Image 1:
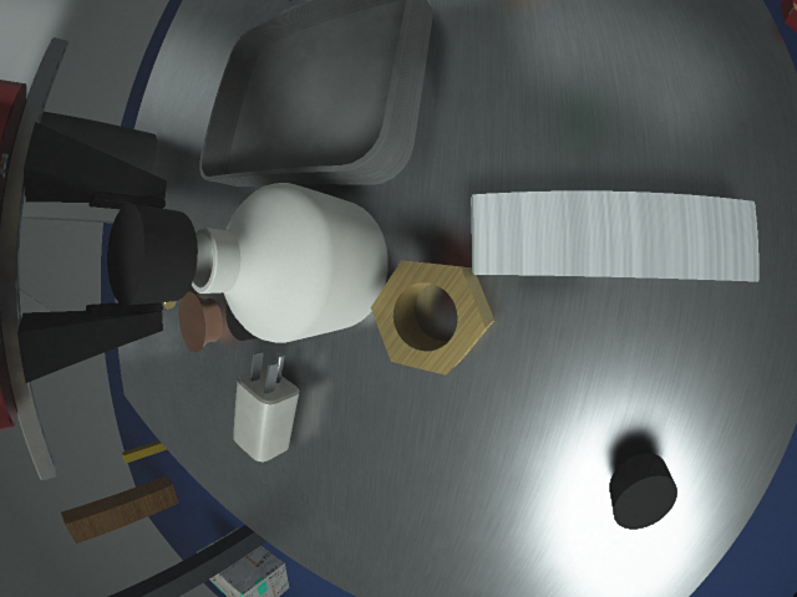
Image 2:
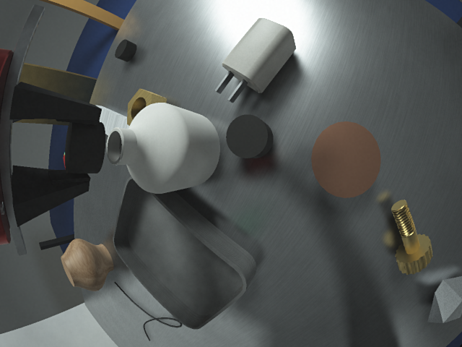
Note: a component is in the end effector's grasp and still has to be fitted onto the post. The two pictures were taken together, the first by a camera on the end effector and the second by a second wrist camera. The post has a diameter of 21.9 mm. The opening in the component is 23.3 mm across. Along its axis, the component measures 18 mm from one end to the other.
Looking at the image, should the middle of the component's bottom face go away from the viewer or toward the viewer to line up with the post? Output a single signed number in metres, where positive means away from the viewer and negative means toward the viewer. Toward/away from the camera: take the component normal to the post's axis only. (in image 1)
0.000
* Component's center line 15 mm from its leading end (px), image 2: (73, 145)
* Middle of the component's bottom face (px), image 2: (98, 147)
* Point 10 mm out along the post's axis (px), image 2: (99, 145)

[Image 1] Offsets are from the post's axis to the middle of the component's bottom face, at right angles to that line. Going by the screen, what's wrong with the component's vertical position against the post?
It's high

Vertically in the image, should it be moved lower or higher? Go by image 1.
Lower
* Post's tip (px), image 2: (114, 146)
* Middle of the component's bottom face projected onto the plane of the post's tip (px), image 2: (113, 148)
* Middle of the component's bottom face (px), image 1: (173, 256)

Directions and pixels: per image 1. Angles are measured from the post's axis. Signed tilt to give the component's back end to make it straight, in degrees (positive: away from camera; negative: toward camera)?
+9.1°

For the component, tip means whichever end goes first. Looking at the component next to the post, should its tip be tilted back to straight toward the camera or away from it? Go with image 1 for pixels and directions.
Its tip should be tilted back toward the camera.
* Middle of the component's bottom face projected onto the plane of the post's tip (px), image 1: (200, 256)
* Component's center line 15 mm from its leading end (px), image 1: (132, 254)
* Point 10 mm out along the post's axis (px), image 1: (173, 260)
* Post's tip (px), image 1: (200, 260)
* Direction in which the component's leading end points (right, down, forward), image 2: [0.57, 0.02, 0.82]
